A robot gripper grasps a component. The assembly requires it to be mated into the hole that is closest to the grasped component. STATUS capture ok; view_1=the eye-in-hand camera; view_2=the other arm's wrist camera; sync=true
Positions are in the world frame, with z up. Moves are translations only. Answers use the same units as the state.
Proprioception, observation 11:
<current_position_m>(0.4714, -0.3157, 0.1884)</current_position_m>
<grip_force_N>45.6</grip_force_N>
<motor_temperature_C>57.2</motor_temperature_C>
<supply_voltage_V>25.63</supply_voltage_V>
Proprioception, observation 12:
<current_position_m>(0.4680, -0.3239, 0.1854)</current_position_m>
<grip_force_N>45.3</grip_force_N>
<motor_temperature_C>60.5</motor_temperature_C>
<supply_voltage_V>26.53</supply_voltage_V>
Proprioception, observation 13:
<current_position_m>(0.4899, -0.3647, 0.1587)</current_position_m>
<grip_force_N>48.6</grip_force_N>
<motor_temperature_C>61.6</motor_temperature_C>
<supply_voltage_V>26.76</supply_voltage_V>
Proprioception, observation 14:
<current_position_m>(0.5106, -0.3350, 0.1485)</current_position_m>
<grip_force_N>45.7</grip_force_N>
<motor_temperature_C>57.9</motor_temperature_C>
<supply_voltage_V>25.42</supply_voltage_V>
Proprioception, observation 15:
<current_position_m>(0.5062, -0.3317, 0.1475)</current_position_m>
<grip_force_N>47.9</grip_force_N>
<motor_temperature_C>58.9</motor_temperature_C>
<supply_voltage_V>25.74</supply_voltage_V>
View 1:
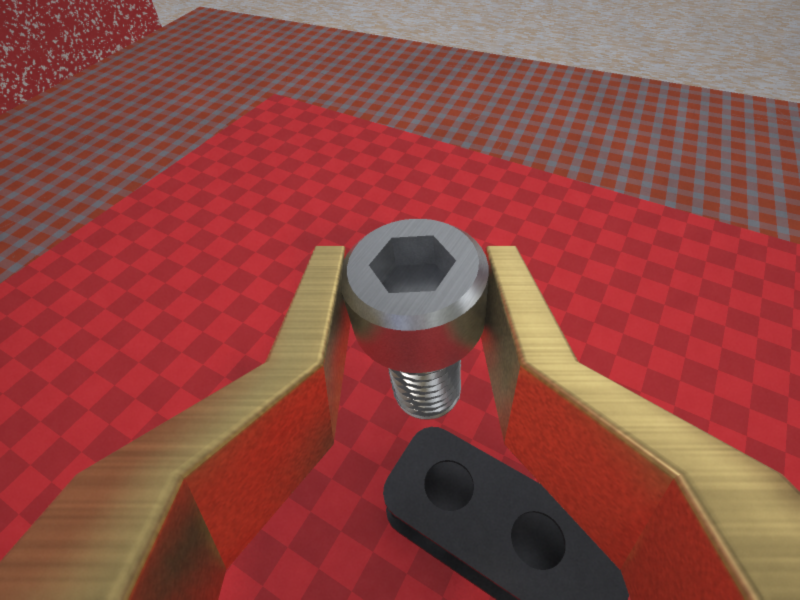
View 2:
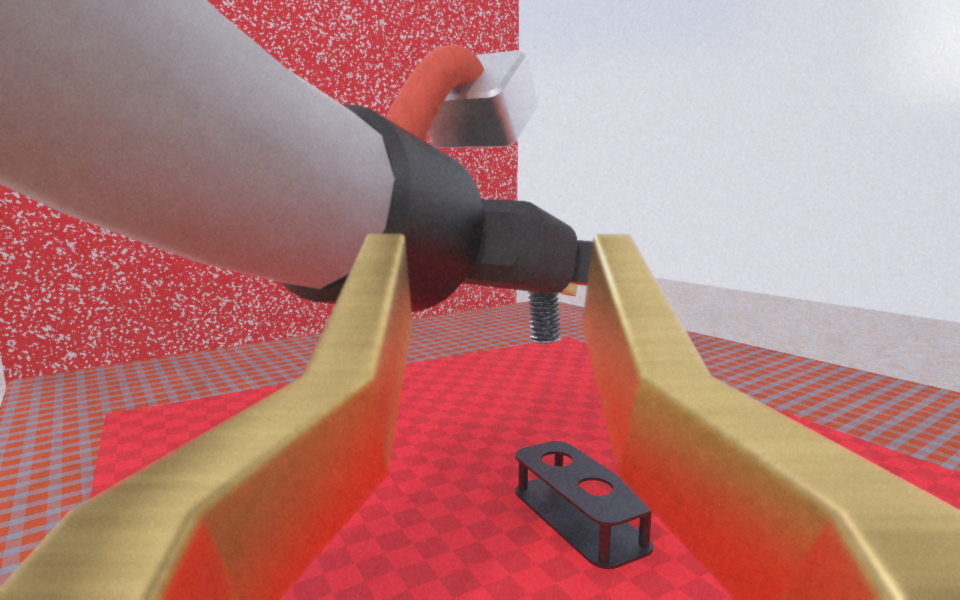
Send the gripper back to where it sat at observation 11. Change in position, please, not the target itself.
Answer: (-0.0348, 0.0160, 0.0409)

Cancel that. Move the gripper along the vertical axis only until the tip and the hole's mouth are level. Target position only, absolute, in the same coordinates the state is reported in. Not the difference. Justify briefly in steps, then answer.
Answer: Now at (0.5062, -0.3317, 0.1475)
Move by (0.0000, 0.0000, -0.0624)
x: 0.5062 + 0.0000 = 0.5062
y: -0.3317 + 0.0000 = -0.3317
z: 0.1475 - 0.0624 = 0.0851
So: (0.5062, -0.3317, 0.0851)

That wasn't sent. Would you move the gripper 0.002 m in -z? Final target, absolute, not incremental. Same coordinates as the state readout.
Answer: (0.5062, -0.3317, 0.1455)
